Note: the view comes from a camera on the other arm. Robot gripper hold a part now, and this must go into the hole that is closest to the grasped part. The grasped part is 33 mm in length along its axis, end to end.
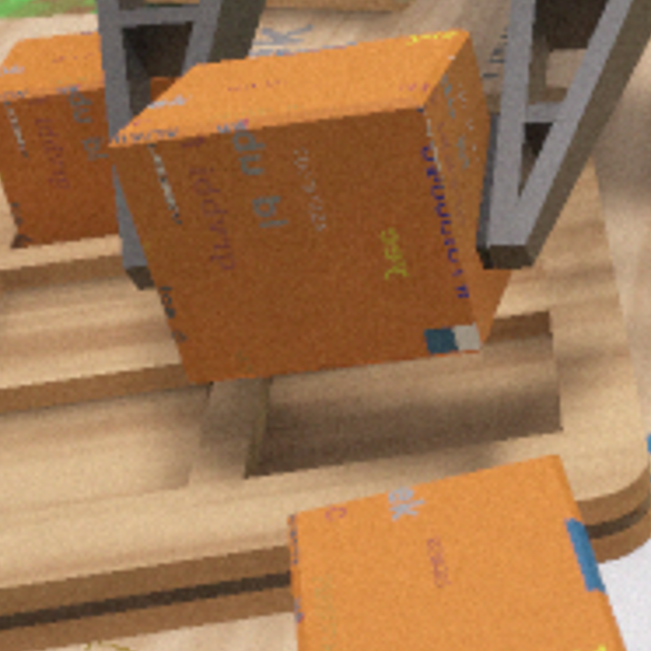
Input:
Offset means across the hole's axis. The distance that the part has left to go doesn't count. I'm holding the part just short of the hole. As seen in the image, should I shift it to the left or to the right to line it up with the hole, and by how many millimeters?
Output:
To the right, 3 mm
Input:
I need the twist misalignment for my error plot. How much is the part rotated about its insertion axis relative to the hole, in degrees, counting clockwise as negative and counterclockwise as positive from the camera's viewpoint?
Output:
-11°
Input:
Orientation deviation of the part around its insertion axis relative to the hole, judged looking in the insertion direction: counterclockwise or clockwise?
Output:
clockwise
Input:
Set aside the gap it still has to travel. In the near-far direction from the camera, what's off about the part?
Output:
It's too near the camera.
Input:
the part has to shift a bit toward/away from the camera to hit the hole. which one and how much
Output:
away, 5 mm
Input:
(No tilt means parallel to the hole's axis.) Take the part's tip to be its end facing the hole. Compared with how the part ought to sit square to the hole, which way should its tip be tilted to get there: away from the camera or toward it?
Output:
Away from the camera
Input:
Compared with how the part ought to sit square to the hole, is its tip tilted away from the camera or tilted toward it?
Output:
Toward it
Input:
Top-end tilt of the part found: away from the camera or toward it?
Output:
The top end is tilted 5° away from the camera.
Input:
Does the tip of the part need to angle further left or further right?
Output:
Further left
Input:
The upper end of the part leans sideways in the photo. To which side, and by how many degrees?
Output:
Left, 3°
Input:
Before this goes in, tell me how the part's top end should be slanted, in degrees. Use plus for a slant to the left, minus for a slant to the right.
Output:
-3°
